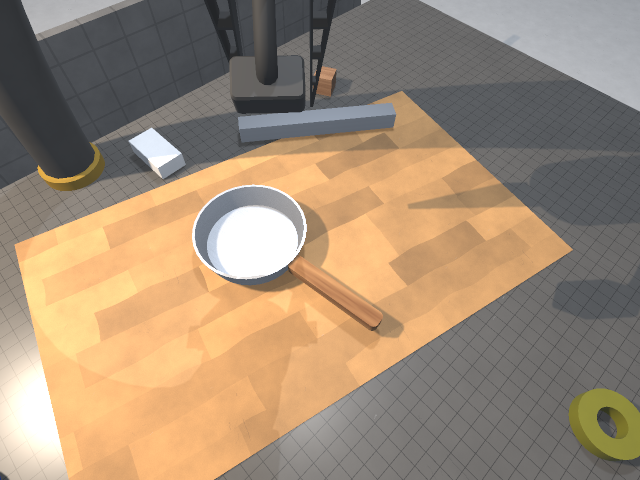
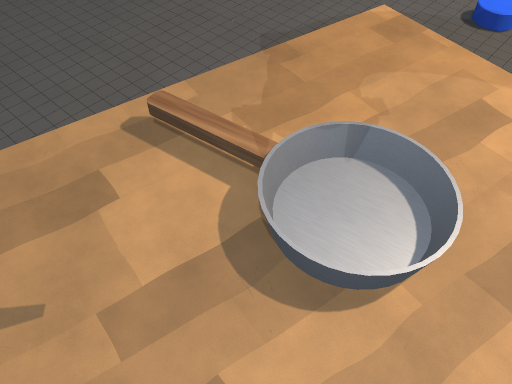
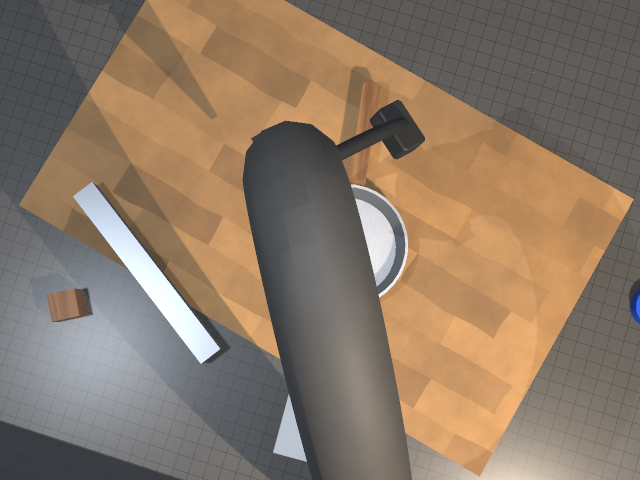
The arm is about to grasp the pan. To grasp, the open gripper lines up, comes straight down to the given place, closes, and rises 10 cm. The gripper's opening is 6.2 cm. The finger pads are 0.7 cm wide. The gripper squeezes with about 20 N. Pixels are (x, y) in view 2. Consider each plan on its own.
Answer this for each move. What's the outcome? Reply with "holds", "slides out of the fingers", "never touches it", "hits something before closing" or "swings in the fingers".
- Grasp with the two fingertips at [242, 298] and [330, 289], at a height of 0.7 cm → hits something before closing
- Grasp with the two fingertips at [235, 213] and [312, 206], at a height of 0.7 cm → swings in the fingers
